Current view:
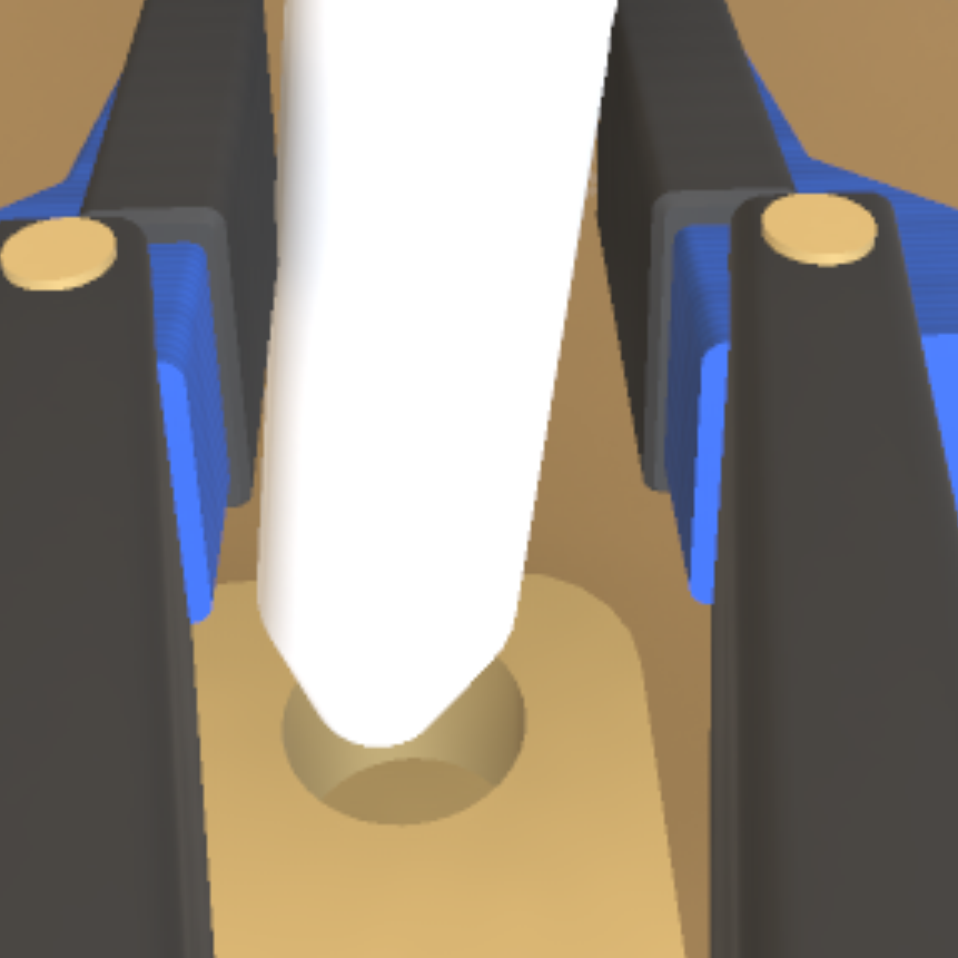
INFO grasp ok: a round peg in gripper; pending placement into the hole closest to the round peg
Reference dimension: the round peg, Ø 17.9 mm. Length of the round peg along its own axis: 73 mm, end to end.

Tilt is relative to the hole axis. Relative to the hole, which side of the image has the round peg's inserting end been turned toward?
Left
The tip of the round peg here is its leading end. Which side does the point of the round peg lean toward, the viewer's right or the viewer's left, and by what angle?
The viewer's left, 6°
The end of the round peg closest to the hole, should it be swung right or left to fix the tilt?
It should be swung right.
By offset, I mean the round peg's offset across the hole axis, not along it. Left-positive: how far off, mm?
1.9 mm
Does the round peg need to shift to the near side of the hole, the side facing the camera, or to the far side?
far
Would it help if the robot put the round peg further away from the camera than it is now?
Yes
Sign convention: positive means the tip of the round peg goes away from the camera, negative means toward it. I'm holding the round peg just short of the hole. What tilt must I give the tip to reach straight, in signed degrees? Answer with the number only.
-4
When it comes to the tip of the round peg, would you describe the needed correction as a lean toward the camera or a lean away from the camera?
Toward
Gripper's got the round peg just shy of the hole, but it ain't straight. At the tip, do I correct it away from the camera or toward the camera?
Toward
